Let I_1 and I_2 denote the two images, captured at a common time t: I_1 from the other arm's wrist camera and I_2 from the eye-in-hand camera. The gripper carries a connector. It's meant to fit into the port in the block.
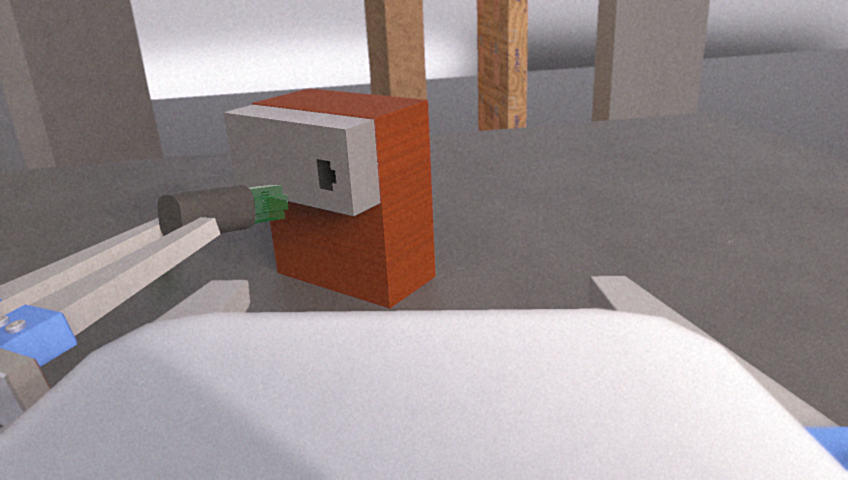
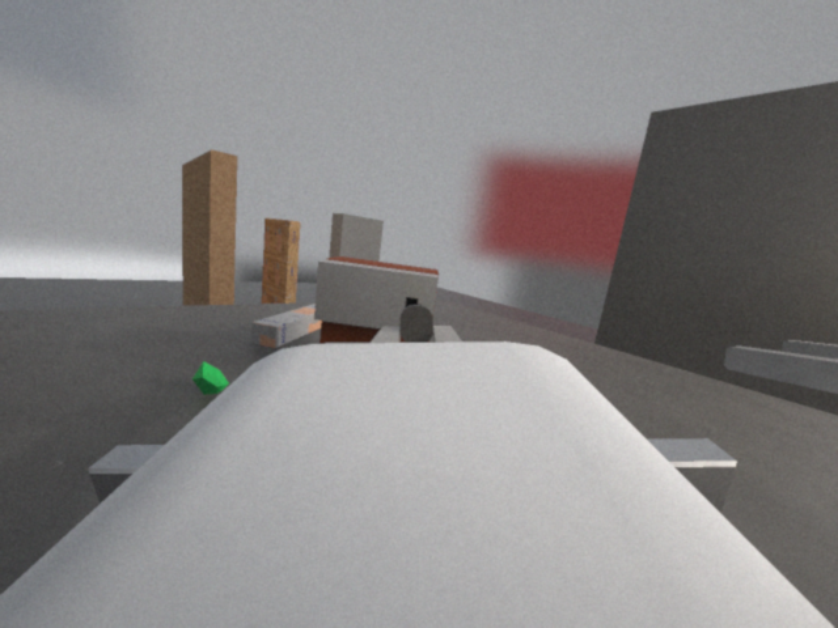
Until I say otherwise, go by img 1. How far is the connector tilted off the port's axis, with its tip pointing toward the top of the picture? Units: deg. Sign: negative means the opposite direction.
-11
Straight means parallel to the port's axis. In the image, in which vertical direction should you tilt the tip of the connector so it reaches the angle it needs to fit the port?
Up
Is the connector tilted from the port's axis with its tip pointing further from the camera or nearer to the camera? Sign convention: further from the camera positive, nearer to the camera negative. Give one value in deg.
+5
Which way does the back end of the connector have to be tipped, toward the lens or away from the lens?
Away from the lens
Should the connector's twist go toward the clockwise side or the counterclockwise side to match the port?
clockwise
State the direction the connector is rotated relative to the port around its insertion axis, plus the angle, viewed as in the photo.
counterclockwise, 8°
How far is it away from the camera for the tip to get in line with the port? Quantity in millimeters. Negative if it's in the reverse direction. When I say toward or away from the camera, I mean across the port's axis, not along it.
+4.6
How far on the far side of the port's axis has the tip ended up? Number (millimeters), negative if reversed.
-4.6
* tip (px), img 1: (277, 201)
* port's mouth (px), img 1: (324, 175)
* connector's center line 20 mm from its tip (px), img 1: (231, 208)
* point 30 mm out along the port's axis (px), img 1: (267, 198)
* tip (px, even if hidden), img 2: (417, 321)
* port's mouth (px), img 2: (410, 307)
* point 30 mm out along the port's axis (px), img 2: (407, 319)
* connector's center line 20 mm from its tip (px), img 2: (417, 323)
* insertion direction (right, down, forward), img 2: [0.03, -0.19, 0.98]
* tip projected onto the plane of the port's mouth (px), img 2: (419, 309)
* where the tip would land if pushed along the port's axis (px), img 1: (334, 177)
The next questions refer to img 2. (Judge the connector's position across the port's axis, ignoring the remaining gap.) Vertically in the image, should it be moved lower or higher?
Higher
